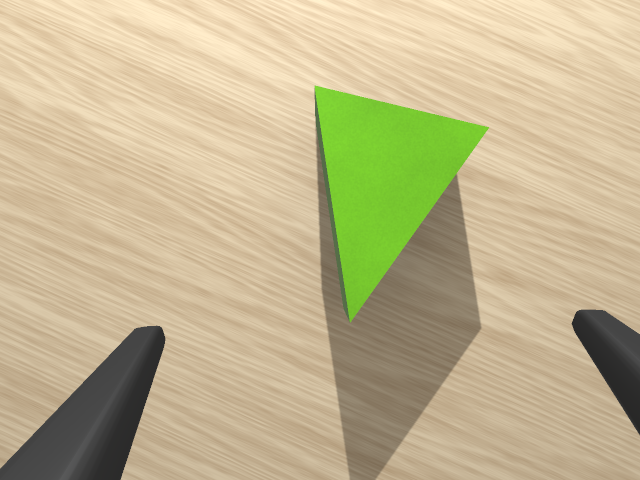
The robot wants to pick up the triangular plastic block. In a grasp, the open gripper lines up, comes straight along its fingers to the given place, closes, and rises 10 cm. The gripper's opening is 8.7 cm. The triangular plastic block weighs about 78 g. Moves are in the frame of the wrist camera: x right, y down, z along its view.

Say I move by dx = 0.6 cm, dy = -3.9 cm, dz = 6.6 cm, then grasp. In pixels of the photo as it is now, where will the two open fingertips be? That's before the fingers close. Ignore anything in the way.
(246, 187) and (485, 178)

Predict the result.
It's held firmly, and lifts cleanly.

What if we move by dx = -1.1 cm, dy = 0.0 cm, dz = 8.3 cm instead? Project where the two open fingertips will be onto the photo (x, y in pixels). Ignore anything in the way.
(212, 289) and (427, 280)

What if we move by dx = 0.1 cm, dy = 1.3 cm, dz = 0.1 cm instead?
(167, 395) and (574, 380)

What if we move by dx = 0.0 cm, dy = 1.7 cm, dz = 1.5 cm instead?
(186, 389) and (537, 376)

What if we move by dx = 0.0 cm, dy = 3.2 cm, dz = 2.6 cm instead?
(198, 429) and (517, 417)

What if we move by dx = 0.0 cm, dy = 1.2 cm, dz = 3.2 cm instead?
(204, 349) and (508, 338)
